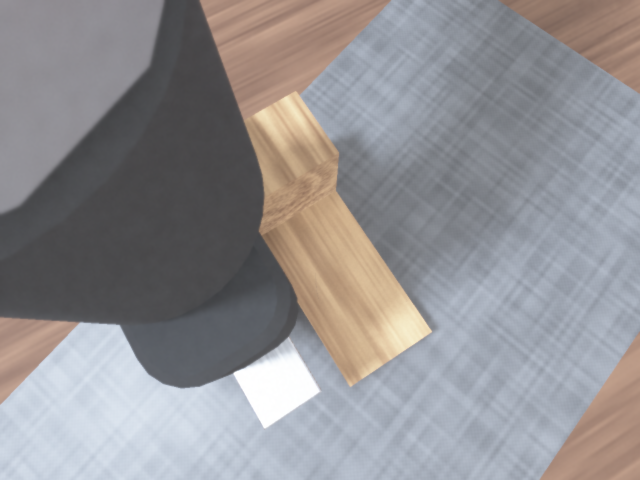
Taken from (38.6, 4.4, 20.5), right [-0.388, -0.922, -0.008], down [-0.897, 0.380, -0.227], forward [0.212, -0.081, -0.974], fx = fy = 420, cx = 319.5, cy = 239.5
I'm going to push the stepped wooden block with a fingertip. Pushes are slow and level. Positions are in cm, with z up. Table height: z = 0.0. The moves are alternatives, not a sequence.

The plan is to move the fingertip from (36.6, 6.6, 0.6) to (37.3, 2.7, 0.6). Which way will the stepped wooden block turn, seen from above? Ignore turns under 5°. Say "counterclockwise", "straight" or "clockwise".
counterclockwise

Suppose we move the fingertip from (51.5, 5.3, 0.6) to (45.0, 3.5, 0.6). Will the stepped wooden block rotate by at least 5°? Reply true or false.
false

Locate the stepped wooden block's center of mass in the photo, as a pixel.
(300, 216)
